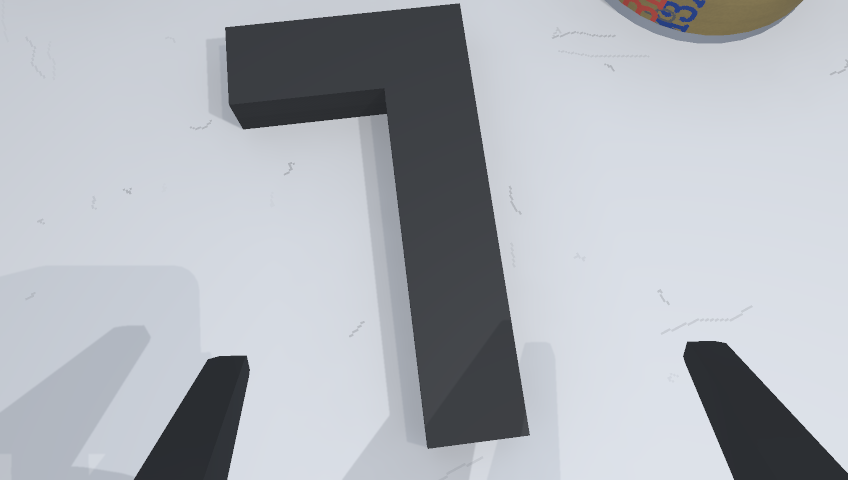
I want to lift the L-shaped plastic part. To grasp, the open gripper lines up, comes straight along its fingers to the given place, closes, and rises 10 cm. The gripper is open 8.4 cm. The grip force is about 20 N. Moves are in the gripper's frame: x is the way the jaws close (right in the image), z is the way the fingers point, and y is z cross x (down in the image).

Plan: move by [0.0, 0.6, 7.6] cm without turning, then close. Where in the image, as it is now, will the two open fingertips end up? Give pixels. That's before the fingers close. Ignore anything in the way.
[301, 191] and [587, 184]

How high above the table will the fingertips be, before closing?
1.3 cm

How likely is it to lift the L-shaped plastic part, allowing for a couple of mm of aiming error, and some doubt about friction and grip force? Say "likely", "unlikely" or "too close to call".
likely

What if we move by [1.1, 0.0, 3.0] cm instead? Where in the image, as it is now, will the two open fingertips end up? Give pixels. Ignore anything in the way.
[319, 267] and [684, 257]

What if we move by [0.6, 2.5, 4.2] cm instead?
[317, 317] and [632, 308]

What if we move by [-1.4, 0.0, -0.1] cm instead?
[174, 369] and [616, 355]

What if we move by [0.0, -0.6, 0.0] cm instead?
[242, 337] and [692, 323]
